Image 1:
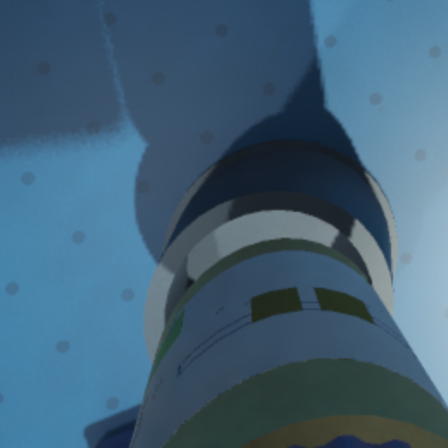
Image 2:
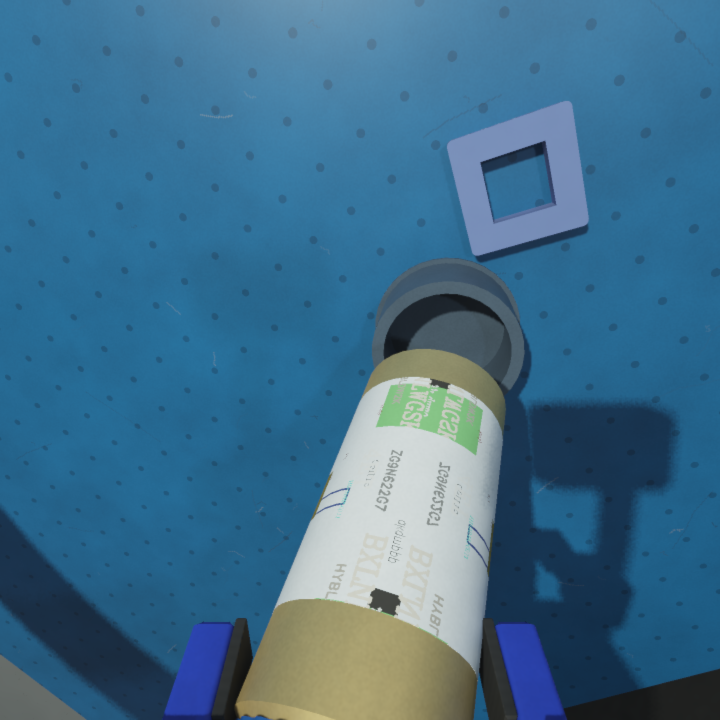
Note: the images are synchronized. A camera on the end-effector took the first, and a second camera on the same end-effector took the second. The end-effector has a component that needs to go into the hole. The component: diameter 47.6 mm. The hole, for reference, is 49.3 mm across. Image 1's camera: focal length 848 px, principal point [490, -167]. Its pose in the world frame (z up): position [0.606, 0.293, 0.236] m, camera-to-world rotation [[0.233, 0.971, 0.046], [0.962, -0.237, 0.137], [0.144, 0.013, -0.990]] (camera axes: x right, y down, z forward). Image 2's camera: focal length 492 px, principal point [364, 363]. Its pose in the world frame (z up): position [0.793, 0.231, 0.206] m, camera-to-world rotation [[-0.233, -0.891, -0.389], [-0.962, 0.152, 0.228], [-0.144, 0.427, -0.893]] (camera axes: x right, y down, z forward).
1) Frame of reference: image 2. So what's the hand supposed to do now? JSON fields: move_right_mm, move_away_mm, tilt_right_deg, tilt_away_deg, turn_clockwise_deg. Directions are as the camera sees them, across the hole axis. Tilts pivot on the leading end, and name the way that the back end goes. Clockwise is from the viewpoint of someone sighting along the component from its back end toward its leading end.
{"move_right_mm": 3.9, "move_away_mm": -4.9, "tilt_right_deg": 9, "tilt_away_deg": -15, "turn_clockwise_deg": 0}
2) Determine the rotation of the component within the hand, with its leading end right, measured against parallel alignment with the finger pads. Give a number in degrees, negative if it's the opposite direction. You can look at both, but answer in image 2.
+16
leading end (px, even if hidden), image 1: [274, 360]
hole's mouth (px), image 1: [271, 312]
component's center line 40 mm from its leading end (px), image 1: [285, 438]
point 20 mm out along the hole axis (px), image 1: [260, 365]
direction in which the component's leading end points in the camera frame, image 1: [-0.28, 0.25, 0.93]
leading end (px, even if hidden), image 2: [435, 399]
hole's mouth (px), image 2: [446, 354]
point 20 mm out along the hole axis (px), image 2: [446, 377]
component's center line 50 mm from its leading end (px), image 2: [402, 525]
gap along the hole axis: 27.0 mm
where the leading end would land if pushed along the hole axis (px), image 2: [436, 365]
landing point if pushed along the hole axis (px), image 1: [286, 289]
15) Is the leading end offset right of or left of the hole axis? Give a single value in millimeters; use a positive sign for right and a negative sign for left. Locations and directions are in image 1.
+2.6
